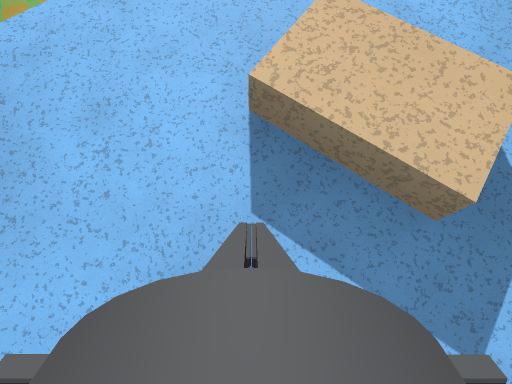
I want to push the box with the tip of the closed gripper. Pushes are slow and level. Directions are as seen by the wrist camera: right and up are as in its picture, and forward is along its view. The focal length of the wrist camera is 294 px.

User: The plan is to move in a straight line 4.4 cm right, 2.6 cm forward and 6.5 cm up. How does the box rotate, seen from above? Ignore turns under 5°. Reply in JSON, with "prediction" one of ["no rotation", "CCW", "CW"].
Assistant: {"prediction": "CW"}

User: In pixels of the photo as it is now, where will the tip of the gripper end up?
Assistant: (341, 97)

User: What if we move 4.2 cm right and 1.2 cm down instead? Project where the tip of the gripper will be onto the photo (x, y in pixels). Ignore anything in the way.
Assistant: (355, 265)

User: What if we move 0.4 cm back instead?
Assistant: (251, 238)
